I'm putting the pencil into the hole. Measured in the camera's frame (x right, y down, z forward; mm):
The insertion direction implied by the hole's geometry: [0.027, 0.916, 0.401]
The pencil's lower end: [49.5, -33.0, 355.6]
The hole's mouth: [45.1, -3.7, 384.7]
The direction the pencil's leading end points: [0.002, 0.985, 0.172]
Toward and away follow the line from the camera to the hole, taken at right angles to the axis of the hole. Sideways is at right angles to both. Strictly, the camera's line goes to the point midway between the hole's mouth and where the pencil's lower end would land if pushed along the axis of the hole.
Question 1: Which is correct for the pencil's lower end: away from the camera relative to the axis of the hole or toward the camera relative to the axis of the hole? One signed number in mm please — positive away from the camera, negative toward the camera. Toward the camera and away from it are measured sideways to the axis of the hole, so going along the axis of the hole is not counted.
-14.1
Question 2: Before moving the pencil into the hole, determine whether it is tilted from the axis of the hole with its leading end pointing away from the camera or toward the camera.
Toward
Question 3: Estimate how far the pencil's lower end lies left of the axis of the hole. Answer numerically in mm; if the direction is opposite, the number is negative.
-7.3
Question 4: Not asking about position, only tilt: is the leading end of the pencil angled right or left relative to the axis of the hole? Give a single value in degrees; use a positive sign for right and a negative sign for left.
0
